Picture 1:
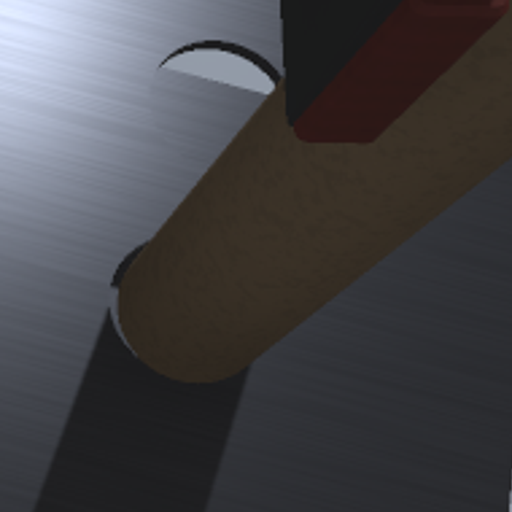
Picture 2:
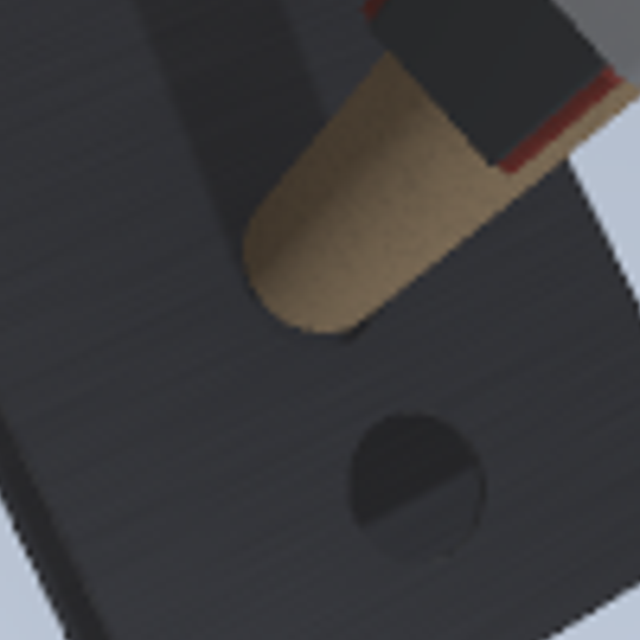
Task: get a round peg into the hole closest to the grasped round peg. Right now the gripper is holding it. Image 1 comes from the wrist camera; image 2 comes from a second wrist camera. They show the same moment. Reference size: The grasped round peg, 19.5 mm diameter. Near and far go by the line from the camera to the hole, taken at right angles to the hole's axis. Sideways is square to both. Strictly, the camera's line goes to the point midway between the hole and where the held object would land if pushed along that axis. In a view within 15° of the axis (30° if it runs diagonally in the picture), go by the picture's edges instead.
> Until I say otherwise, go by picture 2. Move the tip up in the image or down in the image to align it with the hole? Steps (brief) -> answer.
Tip at [316, 257], hole at [316, 274]
Gap along the axis ≈ 3.0 mm
Pushed straight in, it lands at [308, 262]
Its miss has a component of 11.0 px up in the image
Scale that way ≈ 7.62 px/mm
Offset = 11.0 / 7.62 = 1.4 mm
Answer: Down

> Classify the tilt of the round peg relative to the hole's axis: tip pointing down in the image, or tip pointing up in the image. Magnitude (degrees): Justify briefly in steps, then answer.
Tip at [316, 257]
30 mm back along its center line: [401, 174]
If it were straight, that would be at [405, 197]
The difference has a component of 23.5 px up in the image
At about 8.9 px/mm, that's 23.5 / 8.9 = 2.6 mm
Its tail end leans asin(2.6 / 30) = 5° that way, so its tip points down in the image
Answer: 5° down
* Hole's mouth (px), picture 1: [184, 305]
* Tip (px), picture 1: [193, 309]
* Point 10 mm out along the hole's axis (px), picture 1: [215, 272]
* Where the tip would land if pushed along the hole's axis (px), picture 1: [185, 318]
